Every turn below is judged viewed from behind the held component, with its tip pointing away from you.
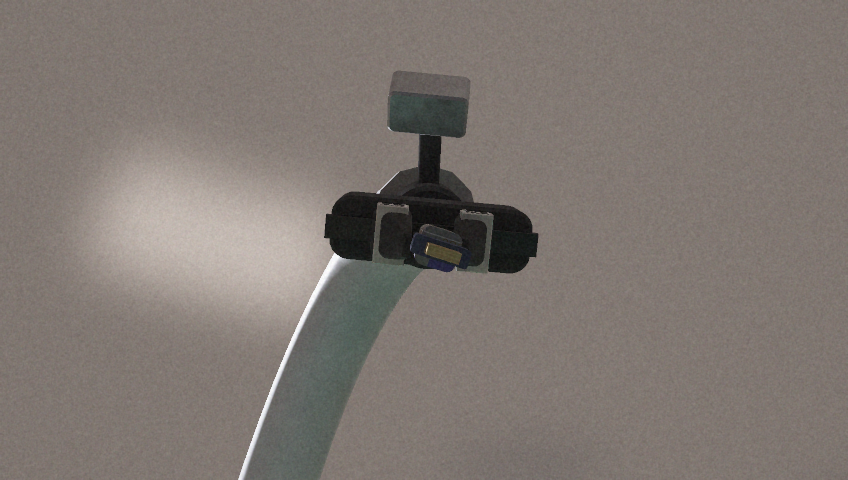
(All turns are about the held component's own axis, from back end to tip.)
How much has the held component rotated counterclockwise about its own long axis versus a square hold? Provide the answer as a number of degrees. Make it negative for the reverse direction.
13
